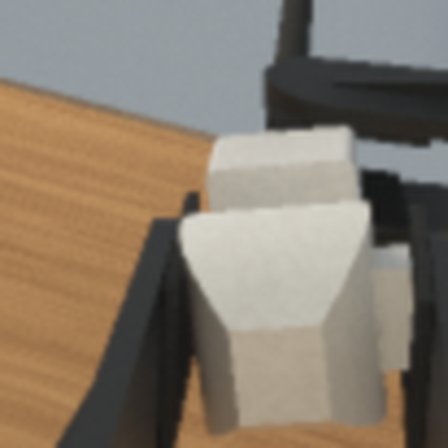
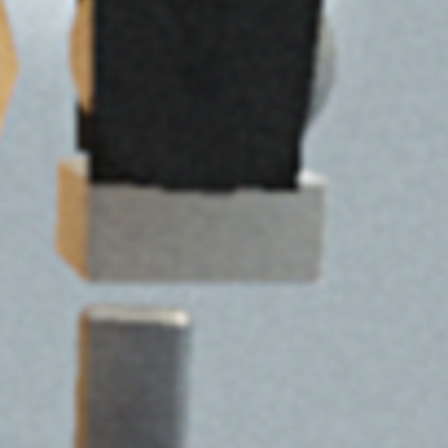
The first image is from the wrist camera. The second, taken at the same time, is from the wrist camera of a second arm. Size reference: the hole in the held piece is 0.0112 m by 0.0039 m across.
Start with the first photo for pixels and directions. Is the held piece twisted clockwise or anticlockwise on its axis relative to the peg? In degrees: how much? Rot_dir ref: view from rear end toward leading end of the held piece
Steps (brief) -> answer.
Across its leading end, its midline runs from x=225, y=233 to x=363, y=222
Matched to the peg, that would run from x=225, y=217 to x=362, y=238
So it's rolled about 15° anticlockwise
So: Anticlockwise, 15 deg

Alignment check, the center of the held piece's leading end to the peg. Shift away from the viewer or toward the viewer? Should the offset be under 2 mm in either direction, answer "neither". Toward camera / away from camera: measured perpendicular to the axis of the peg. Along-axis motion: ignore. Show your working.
The first photo: leading end at x=294, y=228, peg at x=271, y=243
The second photo: leading end at x=185, y=267, peg at x=136, y=306
Let g be the gap along the axis, d the offset away from the first photo's camera, and s the offset to the right in the first photo
s ≈ 2.2 mm
In the first photo it looks -1.8 mm out along the axis: 0.44 g + 0.9 d - 0.01 s = -1.8
In the second photo it looks 3.8 mm out along the axis: 0.98 g - 0.01 d - 0.22 s = 3.8
Solving: g = 4.3 mm, d = -4.1 mm
So: Away

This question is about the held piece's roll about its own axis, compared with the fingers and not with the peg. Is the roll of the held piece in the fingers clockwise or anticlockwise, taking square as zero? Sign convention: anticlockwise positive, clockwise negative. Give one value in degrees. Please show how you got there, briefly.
Across its leading end, its midline runs from x=225, y=233 to x=363, y=222
Square in the fingers, that would run from x=224, y=224 to x=363, y=231
So it's rolled about 8° anticlockwise
So: 8

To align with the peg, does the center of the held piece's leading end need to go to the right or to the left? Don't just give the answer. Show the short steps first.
Leading end at x=294, y=228, peg at x=271, y=243
Gap along the axis ≈ 4.3 mm
Pushed straight on, it lands at x=295, y=210
Its miss has a component of 20.9 px to the right
Scale that way ≈ 9.35 px/mm
Offset = 20.9 / 9.35 = 2.2 mm
So: Left
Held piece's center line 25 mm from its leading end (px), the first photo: x=282, y=350
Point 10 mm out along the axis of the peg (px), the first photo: x=266, y=287
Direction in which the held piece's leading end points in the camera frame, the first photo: [0.03, -0.27, 0.96]
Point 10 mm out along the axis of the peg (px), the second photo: x=141, y=199
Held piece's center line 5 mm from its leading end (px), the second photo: x=188, y=212
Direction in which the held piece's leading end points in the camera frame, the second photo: [-0.05, 0.98, 0.18]
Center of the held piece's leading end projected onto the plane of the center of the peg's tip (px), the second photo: x=183, y=314
